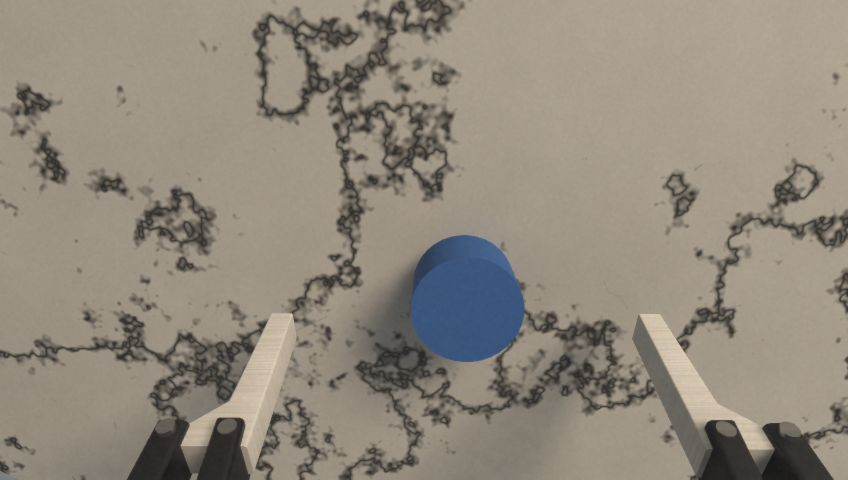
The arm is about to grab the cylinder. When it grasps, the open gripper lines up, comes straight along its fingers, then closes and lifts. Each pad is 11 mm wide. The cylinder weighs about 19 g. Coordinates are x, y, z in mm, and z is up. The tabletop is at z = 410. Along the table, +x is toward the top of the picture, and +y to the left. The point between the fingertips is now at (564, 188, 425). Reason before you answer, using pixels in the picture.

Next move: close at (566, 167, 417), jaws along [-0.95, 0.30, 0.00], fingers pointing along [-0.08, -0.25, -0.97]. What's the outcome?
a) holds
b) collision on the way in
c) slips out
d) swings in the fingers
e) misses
Open fingertips: (473, 441) and (591, 153)
Their height above the table: 7 mm
Way in: clear.
The fingers overlap it by 19 mm from their tips.
They meet a corner or a slope.
That's too steep for friction to hold.
Answer: c
